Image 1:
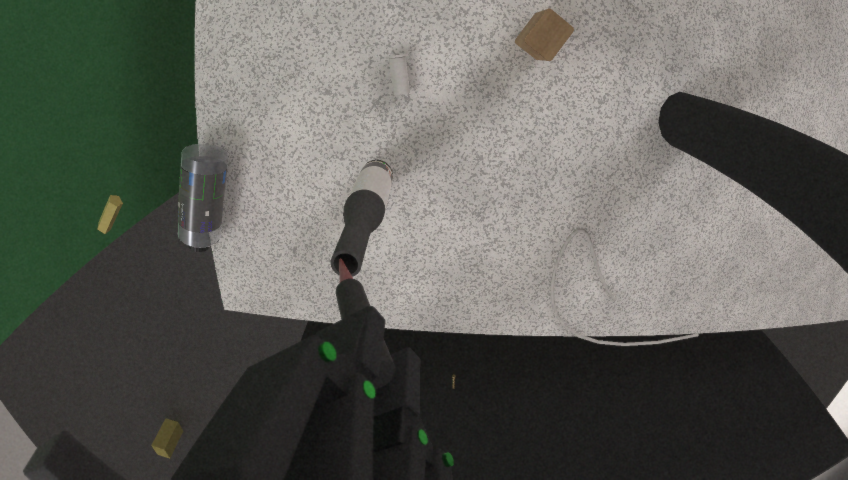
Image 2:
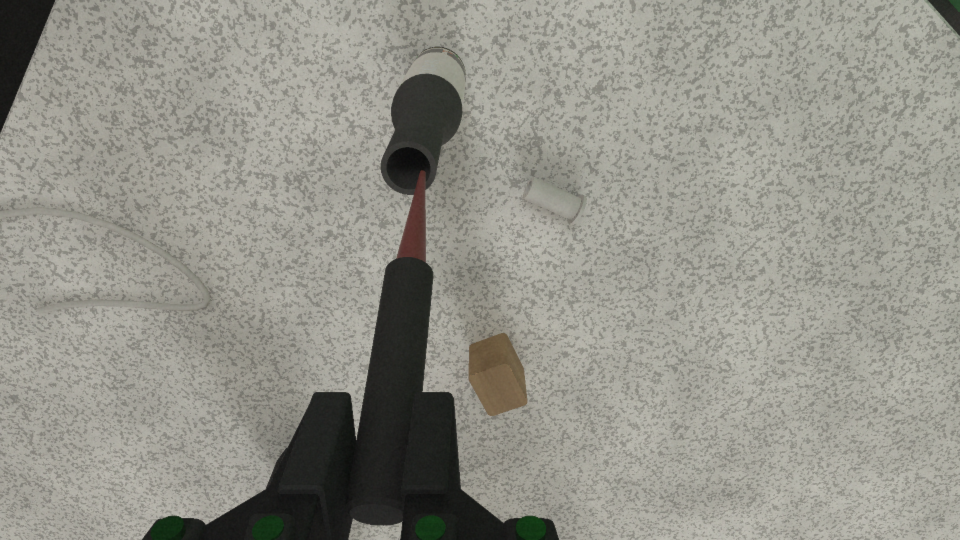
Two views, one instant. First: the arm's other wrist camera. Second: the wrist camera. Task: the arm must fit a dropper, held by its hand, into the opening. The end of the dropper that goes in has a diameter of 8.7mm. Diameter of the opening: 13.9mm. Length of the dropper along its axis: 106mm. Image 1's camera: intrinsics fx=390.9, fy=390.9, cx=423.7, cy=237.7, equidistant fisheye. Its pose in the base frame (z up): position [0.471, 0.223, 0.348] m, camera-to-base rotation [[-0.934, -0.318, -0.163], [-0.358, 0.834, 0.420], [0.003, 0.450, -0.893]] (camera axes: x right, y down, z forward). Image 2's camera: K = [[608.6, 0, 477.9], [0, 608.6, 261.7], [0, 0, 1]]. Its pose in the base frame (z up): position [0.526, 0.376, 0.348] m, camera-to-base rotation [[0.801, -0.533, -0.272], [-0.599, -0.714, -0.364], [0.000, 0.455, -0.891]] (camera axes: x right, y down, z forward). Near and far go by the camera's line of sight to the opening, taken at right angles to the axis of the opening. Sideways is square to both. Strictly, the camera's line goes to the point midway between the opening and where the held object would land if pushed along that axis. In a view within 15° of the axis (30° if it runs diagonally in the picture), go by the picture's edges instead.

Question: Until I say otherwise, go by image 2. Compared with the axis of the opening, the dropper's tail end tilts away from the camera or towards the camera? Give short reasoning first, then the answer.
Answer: Tip at x=422, y=172
50 mm back along its center line: x=406, y=294
If it were straight, that would be at x=405, y=240
The difference has a component of 57.5 px away from the camera
At about 3.56 px/mm, that's 57.5 / 3.56 = 16.2 mm
Its tail end leans asin(16.2 / 50) = 19° that way, so its tip points towards the camera
So: Away
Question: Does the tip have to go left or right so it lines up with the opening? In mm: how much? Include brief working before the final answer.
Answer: Tip at x=422, y=172, opening at x=408, y=168
Gap along the axis ≈ 2.7 mm
Pushed straight in, it lands at x=423, y=169
Its miss has a component of 14.7 px right
Scale that way ≈ 3.19 px/mm
Offset = 14.7 / 3.19 = 4.6 mm
So: Left, 4.6 mm
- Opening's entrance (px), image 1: x=345, y=264
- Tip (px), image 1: x=340, y=260
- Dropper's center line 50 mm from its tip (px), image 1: x=351, y=298
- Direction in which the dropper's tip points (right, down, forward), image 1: [-0.29, -0.28, 0.91]
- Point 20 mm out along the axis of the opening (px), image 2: x=401, y=190
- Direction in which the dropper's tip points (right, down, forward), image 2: [0.02, -0.73, 0.69]
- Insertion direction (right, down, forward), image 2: [0.00, -0.45, 0.89]
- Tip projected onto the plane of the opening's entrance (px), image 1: x=341, y=257
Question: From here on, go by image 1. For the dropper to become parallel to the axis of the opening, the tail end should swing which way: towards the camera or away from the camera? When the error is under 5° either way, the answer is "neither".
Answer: Away
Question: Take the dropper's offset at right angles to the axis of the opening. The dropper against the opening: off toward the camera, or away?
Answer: toward the camera
